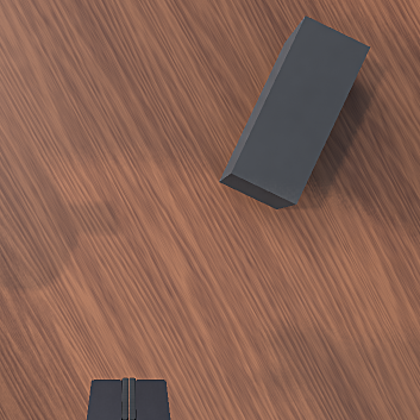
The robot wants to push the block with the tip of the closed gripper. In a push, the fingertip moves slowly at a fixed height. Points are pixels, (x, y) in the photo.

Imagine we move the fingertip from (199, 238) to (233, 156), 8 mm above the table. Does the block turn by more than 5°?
Yes
